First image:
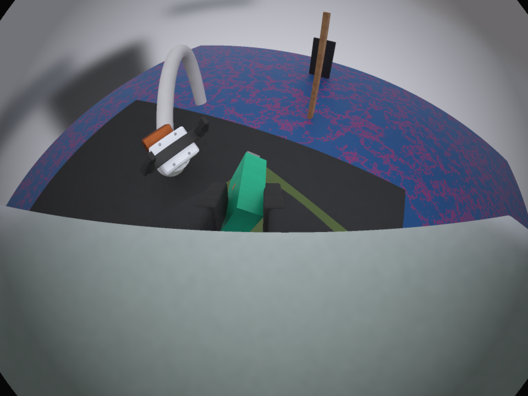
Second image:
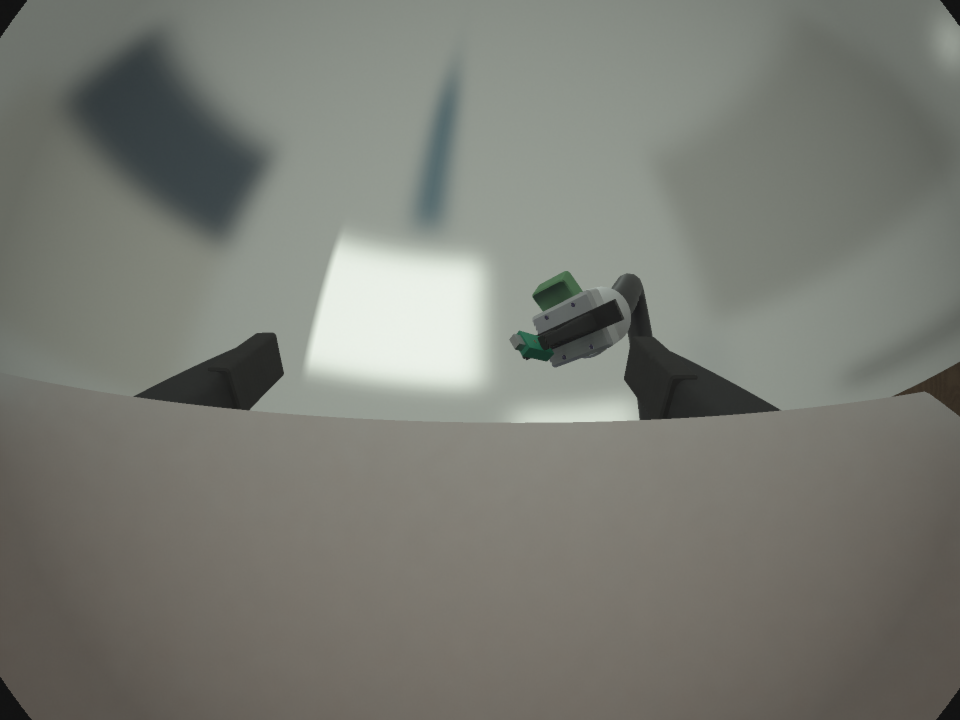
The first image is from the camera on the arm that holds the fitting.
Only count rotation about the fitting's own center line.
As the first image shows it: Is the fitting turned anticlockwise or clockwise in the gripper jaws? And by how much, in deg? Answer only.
clockwise, 26°
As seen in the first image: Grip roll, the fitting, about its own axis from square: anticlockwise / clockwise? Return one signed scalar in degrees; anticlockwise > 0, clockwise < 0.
-26
